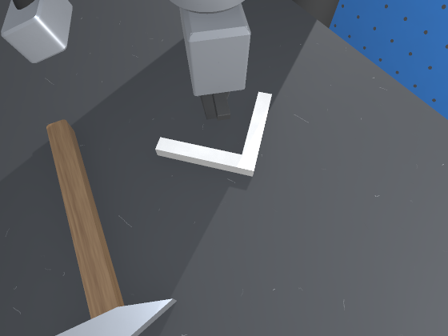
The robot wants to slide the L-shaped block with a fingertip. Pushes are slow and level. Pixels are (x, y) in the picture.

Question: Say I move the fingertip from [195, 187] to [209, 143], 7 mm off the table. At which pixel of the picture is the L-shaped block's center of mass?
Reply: [229, 142]

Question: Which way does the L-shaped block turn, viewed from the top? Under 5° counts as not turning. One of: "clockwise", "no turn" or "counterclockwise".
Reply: clockwise
